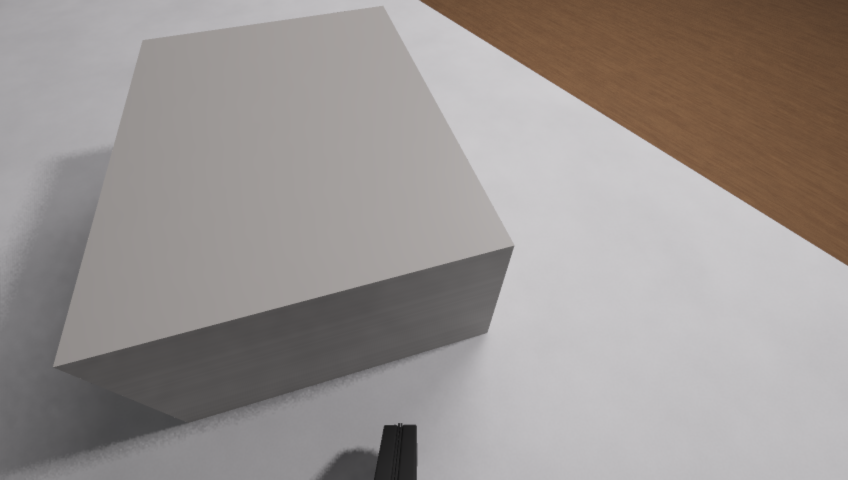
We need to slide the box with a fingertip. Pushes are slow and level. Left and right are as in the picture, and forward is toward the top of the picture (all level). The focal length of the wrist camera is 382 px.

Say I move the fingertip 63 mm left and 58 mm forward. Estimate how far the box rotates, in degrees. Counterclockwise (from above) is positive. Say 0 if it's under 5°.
-15
